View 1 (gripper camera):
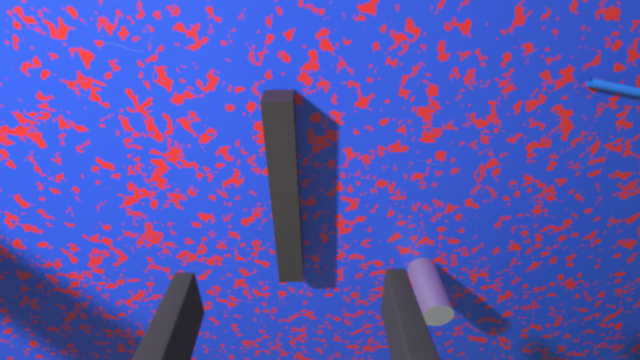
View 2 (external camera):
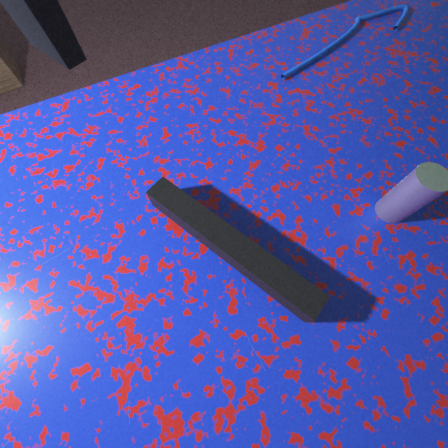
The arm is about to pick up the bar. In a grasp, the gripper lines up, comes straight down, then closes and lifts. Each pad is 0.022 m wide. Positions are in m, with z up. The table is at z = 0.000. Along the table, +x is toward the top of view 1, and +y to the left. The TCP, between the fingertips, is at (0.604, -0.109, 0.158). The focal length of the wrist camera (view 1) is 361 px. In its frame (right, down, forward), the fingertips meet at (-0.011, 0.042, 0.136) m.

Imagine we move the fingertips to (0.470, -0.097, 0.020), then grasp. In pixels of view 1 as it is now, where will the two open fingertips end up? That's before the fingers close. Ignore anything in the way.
(252, 273) and (329, 271)

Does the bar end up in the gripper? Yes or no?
Yes
